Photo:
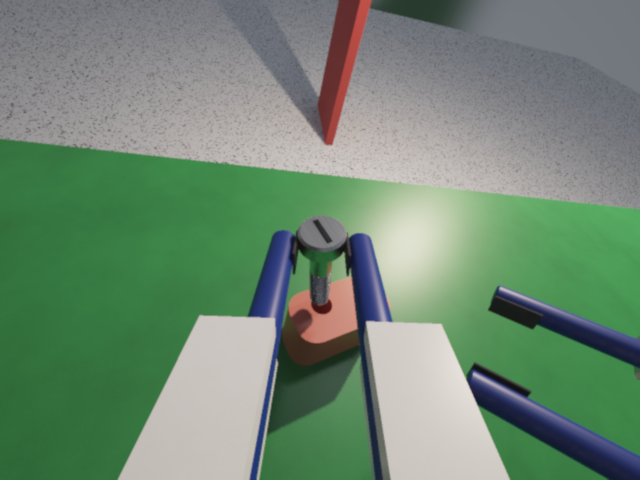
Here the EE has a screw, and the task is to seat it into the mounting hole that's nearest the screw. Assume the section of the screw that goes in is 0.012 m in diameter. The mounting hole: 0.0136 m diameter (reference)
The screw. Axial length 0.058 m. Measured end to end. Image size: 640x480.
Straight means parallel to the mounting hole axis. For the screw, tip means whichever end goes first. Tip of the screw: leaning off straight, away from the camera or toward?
Away
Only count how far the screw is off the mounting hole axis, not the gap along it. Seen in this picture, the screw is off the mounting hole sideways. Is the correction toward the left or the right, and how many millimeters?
Toward the right, 3.0 mm
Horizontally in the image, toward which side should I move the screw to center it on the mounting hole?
The right.
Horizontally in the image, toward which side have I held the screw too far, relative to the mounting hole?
The left.
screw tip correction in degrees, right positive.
-10
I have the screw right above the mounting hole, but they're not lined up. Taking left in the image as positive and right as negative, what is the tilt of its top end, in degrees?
10°
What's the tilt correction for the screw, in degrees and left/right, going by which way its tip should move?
10° left
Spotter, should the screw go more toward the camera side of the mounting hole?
No
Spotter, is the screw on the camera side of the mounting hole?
Yes
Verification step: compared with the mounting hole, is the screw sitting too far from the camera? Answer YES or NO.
NO
